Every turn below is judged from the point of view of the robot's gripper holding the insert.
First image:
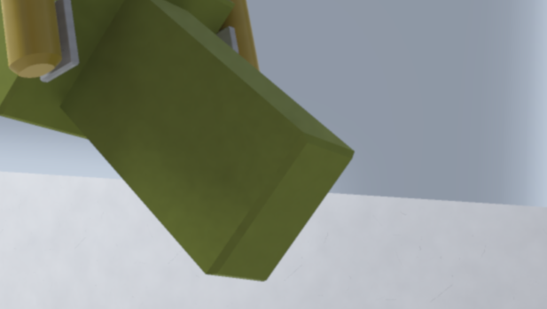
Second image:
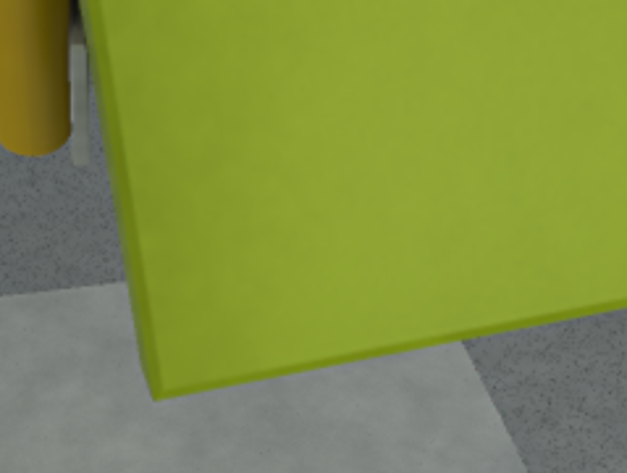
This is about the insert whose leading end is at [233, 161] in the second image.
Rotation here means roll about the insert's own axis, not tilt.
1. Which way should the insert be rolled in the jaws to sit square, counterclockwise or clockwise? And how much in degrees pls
11.0° clockwise
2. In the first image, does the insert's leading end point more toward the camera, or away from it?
toward
